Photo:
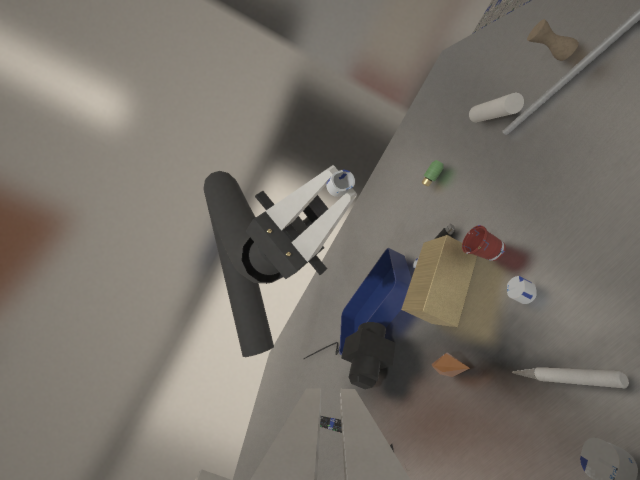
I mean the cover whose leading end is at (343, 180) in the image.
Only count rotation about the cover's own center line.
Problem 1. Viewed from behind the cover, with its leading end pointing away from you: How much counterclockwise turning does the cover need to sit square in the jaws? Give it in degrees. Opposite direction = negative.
-16
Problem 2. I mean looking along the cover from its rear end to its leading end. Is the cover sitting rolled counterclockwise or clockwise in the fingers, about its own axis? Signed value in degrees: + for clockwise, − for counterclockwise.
-16
